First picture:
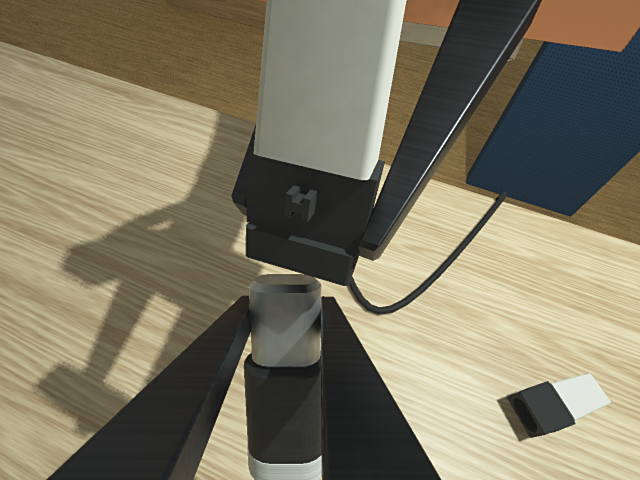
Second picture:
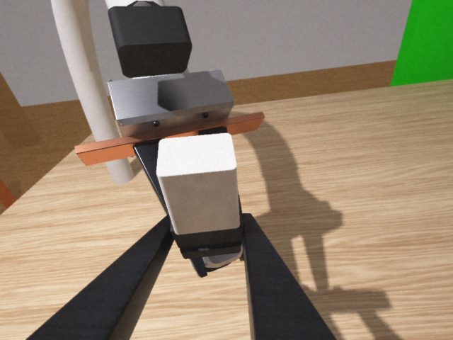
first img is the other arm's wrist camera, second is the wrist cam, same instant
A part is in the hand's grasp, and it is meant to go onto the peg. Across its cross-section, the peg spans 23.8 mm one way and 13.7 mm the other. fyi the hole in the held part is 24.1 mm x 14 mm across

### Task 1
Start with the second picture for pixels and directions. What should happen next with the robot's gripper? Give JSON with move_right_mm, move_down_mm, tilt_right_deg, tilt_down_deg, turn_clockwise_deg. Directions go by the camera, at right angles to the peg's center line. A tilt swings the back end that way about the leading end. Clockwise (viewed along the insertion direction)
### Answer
{"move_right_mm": 10.0, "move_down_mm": 6.3, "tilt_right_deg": 13, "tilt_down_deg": 15, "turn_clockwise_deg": -15}
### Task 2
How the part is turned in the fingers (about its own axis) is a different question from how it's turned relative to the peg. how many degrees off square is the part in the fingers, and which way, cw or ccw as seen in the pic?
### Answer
7° ccw
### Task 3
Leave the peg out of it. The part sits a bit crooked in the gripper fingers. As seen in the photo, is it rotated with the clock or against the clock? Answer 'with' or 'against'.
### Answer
against
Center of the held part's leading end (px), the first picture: (306, 253)
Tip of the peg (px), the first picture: (285, 279)
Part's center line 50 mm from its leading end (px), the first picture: (331, 59)
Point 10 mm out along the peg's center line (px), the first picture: (284, 249)
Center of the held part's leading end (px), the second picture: (211, 237)
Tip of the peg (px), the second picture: (224, 251)
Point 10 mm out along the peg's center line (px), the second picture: (228, 250)
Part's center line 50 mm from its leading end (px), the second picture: (201, 185)
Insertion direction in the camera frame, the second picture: [-0.22, 0.38, 0.90]
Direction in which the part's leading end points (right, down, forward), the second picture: [0.02, 0.61, 0.79]
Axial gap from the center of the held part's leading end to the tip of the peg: 11.7 mm
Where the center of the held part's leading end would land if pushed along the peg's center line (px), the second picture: (207, 240)
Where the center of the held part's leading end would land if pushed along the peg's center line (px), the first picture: (306, 290)
